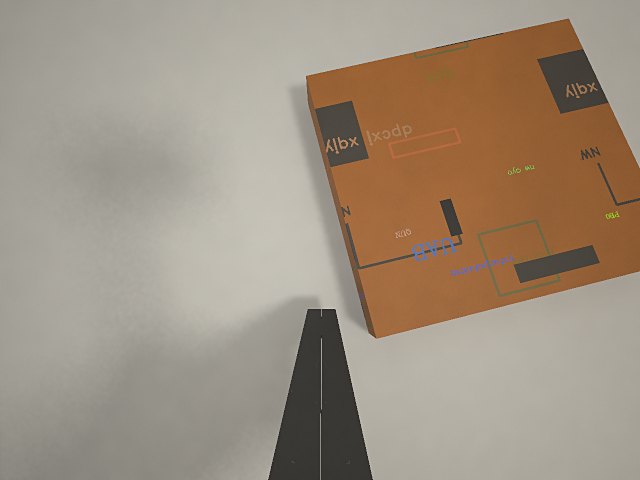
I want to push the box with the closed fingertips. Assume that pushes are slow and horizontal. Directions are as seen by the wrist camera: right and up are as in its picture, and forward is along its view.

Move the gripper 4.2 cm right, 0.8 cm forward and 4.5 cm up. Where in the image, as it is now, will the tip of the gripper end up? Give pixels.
[393, 234]

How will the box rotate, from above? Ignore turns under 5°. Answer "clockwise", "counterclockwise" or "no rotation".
no rotation

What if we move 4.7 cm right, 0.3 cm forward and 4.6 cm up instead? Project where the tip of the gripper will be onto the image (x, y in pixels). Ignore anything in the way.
[405, 233]
